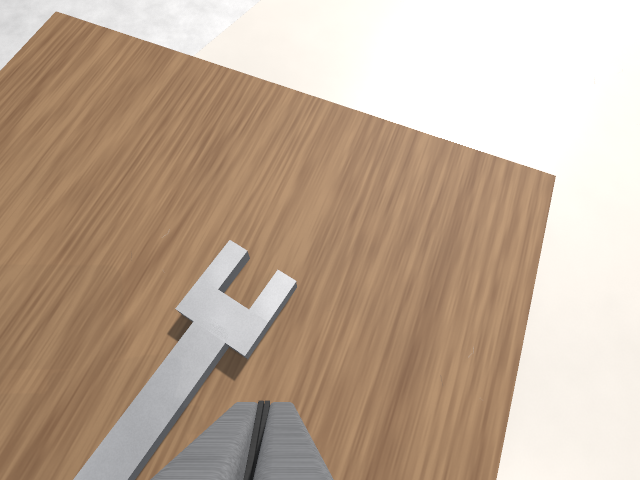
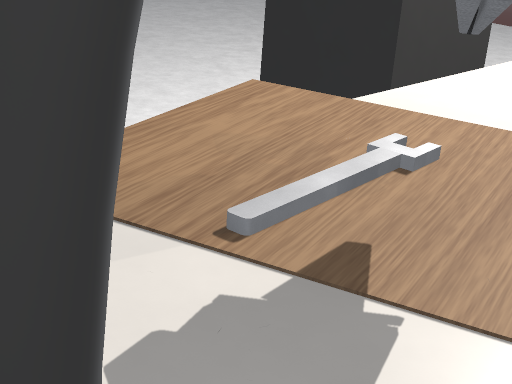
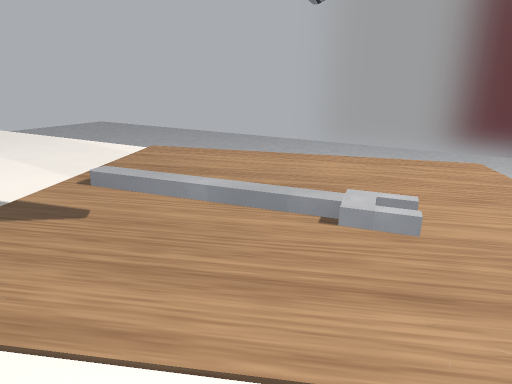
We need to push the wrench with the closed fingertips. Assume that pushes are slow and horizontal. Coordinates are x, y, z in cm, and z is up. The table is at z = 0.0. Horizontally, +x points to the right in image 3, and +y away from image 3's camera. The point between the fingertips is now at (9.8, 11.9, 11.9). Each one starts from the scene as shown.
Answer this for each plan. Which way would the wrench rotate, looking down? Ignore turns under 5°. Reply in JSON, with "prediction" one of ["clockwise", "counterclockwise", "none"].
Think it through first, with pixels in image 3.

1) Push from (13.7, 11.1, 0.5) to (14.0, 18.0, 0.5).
Center of mass: (251, 194)
Path: (385, 241) to (357, 201)
Looking along the push, its line passes 7.3 cm right of the center of mass.
Pushing on the right turns it counterclockwise.
Answer: {"prediction": "counterclockwise"}

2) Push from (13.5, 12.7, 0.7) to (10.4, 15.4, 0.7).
Center of mass: (251, 194)
Path: (373, 226) to (310, 209)
The line of the push goes through the center of mass.
That leaves almost no lever to turn it.
Answer: {"prediction": "none"}
